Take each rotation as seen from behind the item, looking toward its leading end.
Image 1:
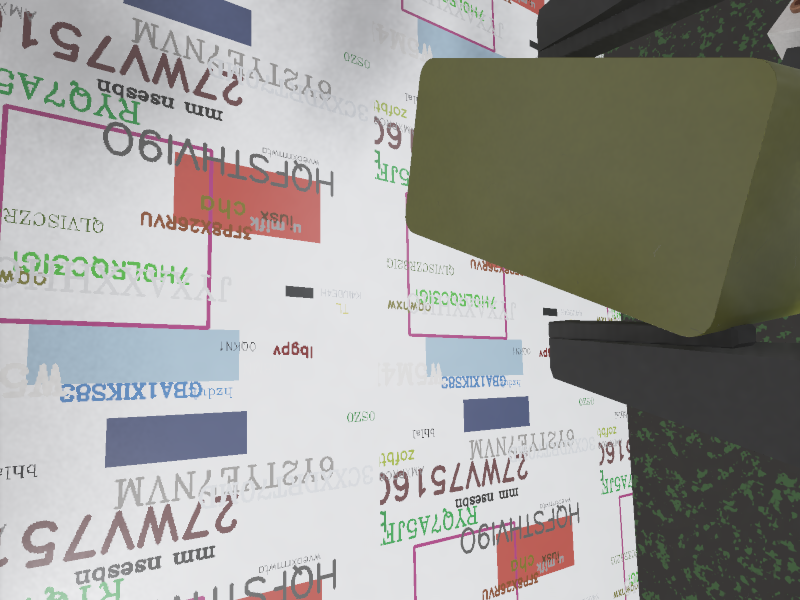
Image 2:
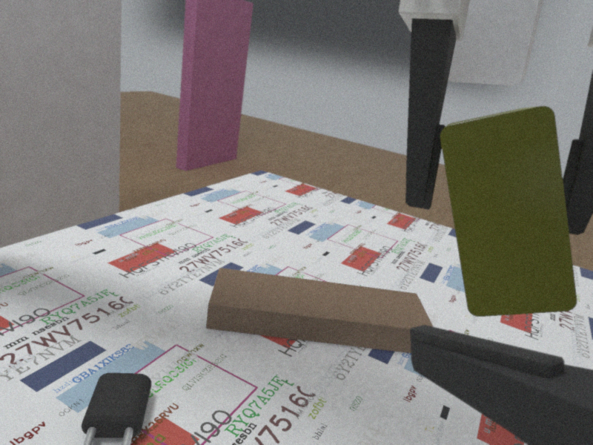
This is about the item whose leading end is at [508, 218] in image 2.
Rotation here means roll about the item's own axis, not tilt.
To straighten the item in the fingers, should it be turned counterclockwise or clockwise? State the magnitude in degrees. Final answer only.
19 deg counterclockwise

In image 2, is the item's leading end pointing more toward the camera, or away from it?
Toward

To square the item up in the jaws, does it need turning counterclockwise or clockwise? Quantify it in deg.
19 deg counterclockwise
